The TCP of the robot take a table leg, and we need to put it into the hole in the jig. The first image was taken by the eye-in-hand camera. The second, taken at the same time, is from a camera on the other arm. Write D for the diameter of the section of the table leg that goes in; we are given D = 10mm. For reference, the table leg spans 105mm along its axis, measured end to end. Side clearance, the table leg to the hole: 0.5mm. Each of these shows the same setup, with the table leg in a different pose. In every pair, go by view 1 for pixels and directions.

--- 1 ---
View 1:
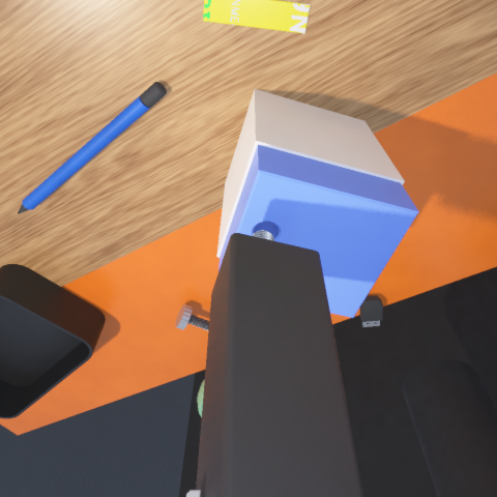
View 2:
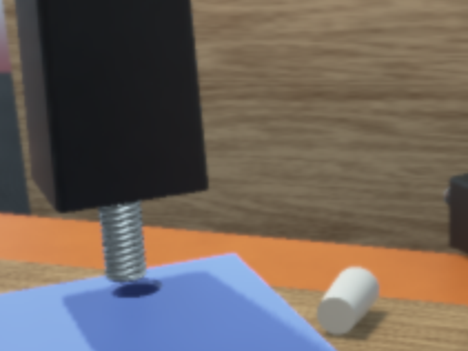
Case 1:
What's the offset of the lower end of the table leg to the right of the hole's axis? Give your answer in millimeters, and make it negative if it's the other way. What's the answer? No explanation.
-1.9

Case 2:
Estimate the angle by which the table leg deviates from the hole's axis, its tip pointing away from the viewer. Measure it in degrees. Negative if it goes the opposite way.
0.6

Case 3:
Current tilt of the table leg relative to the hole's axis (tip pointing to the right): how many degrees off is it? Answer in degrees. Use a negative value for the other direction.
-0.1

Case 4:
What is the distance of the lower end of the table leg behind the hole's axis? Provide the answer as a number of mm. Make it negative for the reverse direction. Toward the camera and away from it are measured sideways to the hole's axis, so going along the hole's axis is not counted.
0.9

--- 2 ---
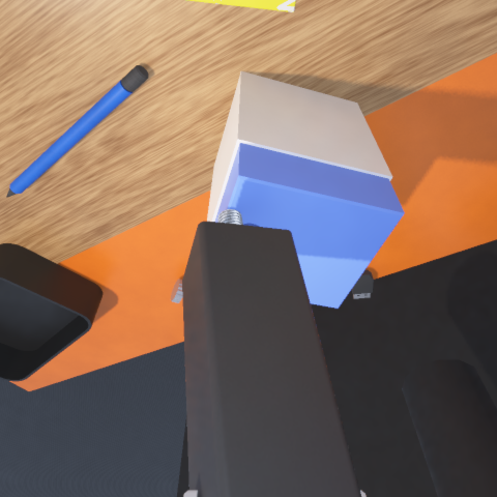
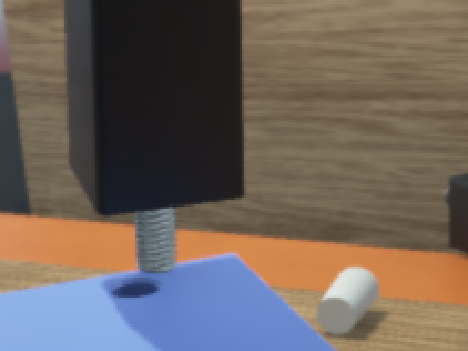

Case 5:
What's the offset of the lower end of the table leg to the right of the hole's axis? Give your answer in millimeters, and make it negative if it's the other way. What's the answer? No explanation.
-8.3

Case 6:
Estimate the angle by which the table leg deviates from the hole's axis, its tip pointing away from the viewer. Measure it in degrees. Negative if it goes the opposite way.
0.0

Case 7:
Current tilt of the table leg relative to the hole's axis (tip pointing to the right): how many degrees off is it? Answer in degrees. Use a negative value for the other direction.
-8.1

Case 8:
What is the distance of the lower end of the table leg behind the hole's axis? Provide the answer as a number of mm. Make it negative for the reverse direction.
-10.1

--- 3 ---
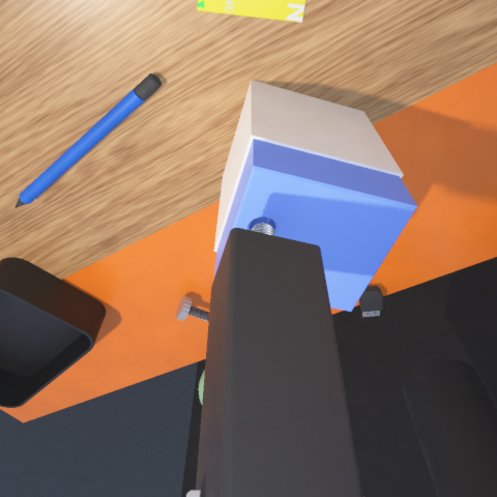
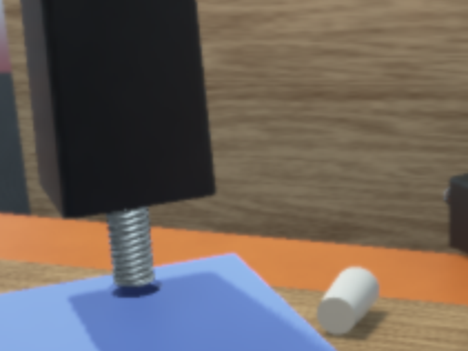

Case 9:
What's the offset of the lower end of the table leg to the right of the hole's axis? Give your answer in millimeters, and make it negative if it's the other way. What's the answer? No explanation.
0.0

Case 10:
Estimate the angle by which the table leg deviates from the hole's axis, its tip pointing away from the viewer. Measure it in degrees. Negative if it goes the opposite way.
0.0

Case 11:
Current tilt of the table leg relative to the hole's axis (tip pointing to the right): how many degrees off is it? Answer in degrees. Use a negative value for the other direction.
0.0

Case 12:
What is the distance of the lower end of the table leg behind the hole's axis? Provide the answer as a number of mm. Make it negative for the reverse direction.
0.0

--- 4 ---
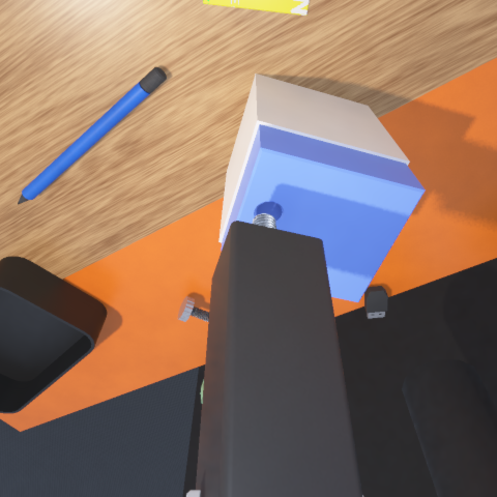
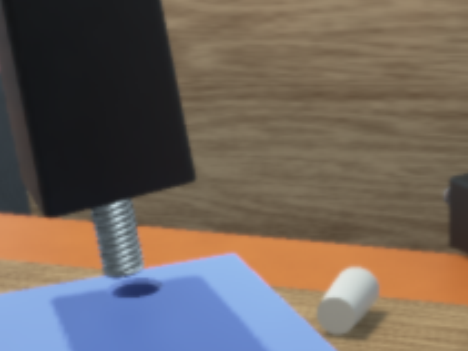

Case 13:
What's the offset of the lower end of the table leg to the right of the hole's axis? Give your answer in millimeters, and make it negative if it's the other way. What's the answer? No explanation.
-2.3

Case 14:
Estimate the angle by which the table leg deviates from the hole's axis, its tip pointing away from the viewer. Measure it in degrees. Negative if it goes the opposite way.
-5.3

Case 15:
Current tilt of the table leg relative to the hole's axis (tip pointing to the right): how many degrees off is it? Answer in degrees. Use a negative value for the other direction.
0.7

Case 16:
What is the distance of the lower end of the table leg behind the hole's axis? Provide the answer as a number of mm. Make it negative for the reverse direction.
1.0

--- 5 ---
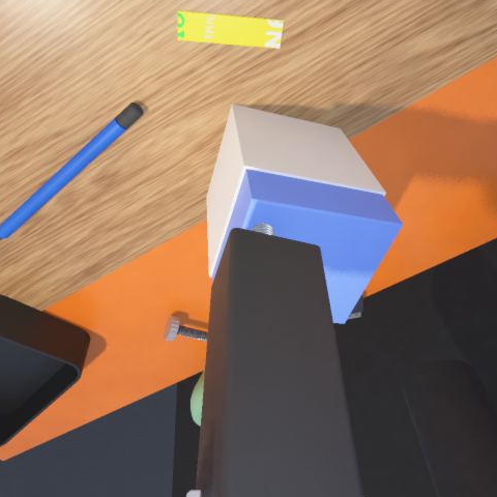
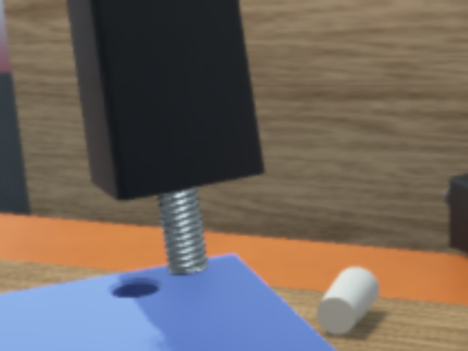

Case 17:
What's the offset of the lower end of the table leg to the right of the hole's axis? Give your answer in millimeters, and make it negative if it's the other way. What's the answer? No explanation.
2.7

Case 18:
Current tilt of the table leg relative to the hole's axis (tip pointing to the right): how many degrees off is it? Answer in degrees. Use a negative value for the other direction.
6.4

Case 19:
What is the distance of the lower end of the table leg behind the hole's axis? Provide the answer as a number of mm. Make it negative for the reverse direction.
-14.0
